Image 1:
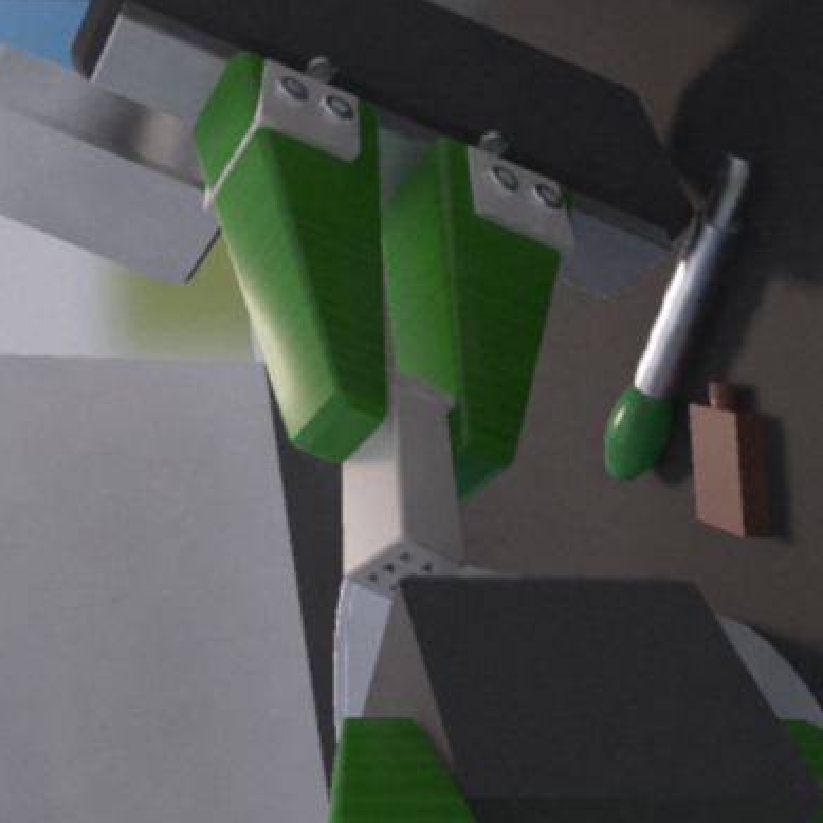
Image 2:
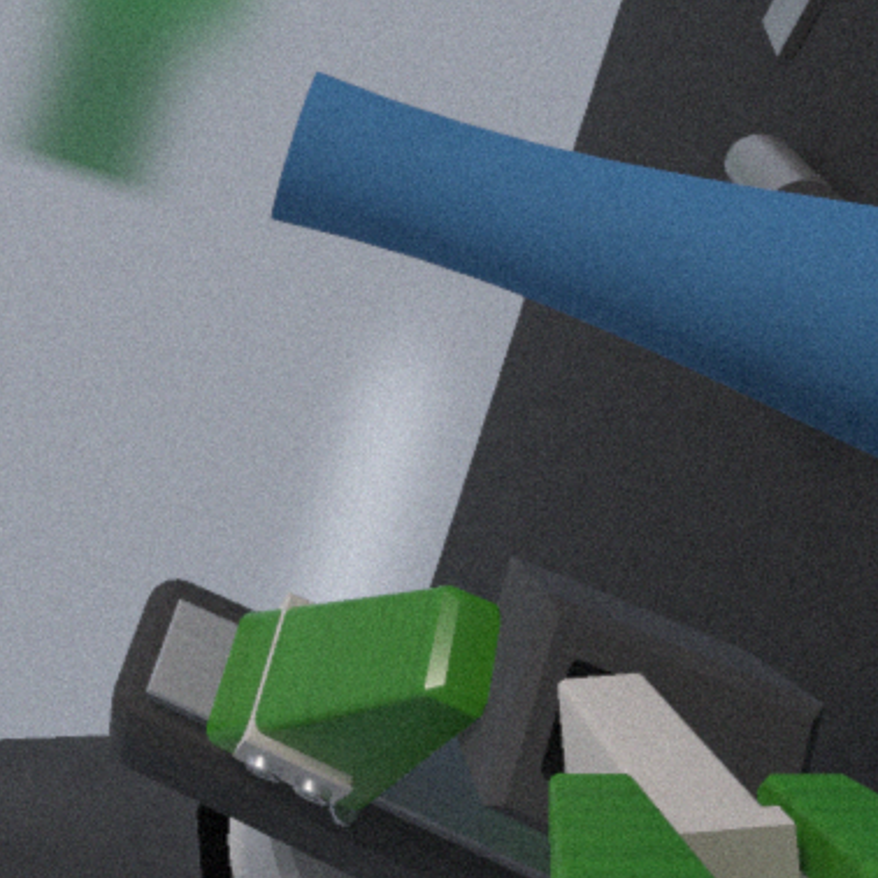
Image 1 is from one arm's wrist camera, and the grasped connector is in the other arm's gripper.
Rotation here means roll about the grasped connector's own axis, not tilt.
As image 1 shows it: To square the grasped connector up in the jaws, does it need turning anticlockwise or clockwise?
anticlockwise
